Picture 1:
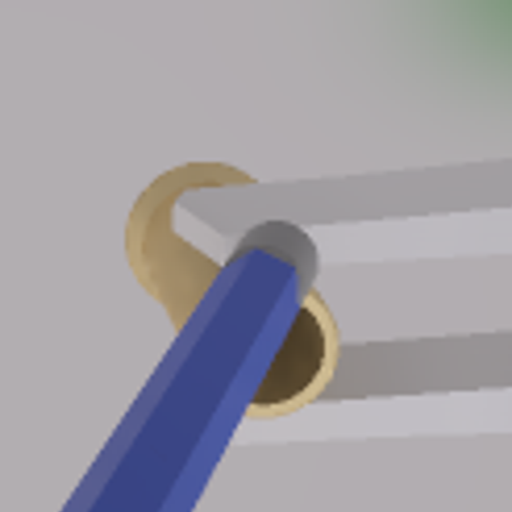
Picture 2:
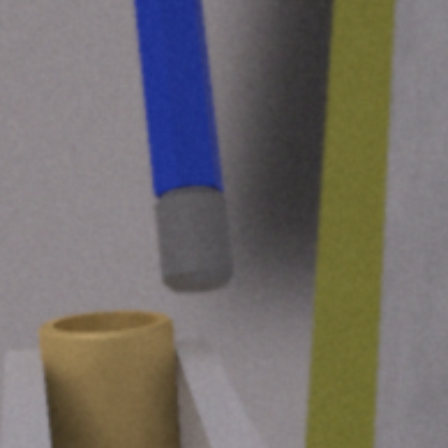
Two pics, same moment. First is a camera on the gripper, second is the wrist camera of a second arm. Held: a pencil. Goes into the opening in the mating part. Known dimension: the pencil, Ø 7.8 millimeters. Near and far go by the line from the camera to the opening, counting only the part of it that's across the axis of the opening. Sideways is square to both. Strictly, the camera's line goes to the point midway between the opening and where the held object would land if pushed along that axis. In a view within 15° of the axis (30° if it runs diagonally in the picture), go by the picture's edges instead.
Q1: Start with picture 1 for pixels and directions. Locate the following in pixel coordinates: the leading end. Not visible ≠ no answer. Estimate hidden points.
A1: (278, 258)
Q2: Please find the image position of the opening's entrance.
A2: (267, 350)
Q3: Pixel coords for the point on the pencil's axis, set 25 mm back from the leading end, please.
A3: (229, 340)
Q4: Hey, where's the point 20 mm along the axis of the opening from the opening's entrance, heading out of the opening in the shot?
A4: (310, 426)
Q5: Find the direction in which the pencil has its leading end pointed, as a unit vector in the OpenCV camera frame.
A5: [0.28, -0.31, 0.91]
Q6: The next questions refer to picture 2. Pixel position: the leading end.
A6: (199, 287)
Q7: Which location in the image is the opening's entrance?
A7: (105, 321)
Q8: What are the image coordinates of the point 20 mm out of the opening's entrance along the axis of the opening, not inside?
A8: (92, 131)
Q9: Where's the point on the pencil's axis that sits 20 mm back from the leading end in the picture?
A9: (179, 109)
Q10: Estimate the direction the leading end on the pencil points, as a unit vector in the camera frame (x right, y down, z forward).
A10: [0.09, 0.97, -0.22]
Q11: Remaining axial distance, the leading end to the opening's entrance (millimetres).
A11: 2.9 mm
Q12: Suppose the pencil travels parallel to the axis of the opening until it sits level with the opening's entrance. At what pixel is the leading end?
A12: (200, 314)
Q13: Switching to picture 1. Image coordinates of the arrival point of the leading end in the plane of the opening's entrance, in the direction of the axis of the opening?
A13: (272, 249)
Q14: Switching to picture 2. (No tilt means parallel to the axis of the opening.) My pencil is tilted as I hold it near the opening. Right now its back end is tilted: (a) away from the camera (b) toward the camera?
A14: a
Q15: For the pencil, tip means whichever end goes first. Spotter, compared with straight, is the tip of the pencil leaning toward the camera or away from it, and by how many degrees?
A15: Toward the camera, 20°
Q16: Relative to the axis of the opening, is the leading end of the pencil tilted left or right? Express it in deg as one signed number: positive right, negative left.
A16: +2
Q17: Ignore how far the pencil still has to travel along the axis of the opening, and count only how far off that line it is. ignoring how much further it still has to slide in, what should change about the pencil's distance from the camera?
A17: make it closer
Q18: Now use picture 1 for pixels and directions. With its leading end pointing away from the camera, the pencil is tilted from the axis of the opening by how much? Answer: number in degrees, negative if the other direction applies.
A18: +12
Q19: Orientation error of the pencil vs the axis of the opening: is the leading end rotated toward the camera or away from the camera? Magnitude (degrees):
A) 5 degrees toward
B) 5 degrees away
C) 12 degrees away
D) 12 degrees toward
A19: C
